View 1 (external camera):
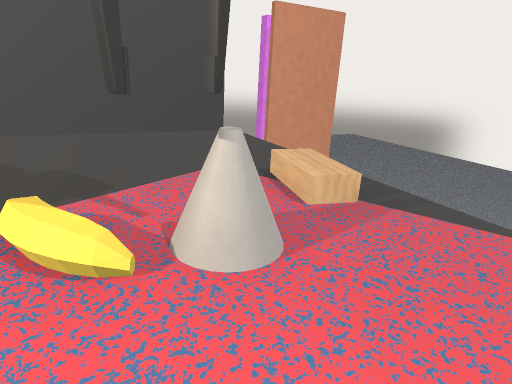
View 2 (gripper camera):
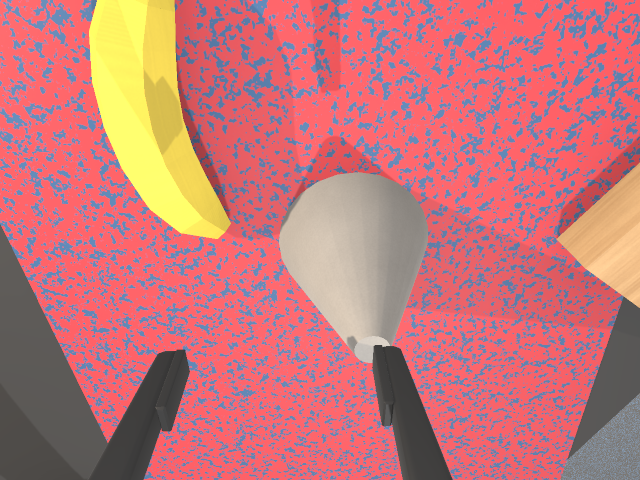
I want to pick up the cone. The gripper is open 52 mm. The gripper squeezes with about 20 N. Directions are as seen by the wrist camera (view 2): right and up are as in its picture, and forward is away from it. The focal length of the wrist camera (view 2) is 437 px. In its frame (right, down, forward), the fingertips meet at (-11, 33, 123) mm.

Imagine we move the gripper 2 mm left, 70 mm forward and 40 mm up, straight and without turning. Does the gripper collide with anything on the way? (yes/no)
yes

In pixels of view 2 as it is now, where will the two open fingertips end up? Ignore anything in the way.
(232, 225) and (349, 223)

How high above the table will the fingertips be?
9 mm

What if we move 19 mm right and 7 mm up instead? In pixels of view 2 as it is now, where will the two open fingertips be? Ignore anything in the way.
(254, 333) and (438, 329)
